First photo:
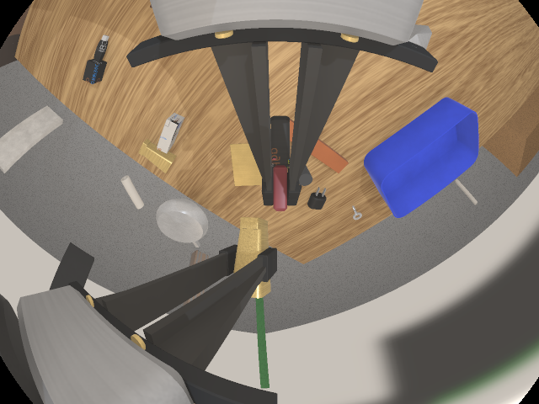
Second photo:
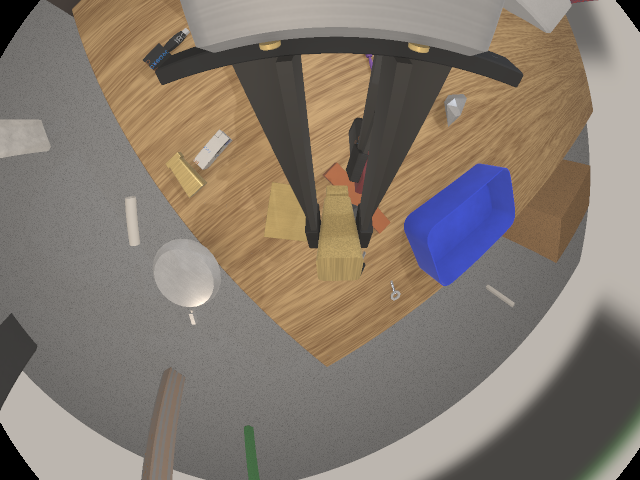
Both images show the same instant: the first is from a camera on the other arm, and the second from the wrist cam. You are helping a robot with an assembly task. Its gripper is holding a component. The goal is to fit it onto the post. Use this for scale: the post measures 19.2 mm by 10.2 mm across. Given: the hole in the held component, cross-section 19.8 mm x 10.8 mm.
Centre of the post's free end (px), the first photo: (280, 210)
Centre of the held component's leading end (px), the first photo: (254, 219)
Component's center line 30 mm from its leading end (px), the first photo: (253, 255)
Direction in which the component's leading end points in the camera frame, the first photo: [0.04, -0.98, 0.20]
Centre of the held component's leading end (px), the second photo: (336, 197)
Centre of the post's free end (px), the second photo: (365, 188)
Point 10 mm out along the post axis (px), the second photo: (366, 199)
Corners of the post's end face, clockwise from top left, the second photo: (365, 182), (372, 183), (365, 194), (357, 193)
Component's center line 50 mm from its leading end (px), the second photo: (339, 255)
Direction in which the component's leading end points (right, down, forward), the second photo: [0.00, -0.82, 0.58]
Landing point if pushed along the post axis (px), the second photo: (336, 189)
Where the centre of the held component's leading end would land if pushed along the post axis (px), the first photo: (254, 210)

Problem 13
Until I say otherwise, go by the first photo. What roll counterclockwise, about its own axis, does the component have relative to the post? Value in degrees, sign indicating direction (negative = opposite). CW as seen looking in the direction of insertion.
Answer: +16

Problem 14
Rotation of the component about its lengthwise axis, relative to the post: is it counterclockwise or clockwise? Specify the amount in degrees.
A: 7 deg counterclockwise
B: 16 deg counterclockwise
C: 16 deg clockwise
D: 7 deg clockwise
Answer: B

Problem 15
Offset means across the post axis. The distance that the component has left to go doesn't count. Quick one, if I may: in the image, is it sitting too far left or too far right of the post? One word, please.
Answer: left

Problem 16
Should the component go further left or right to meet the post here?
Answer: right

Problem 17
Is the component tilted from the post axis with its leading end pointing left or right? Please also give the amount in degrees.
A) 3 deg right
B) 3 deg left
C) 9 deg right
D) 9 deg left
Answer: A

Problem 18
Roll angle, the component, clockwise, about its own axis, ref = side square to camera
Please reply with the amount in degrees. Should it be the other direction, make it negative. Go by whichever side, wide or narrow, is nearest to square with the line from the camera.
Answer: -22

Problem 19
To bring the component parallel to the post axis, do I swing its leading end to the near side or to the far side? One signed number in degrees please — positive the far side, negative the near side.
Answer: -12

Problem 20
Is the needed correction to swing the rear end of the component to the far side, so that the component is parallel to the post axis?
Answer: Yes

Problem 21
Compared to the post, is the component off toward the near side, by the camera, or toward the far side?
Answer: Toward the far side, 7.8 mm.

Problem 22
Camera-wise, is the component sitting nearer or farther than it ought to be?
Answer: farther
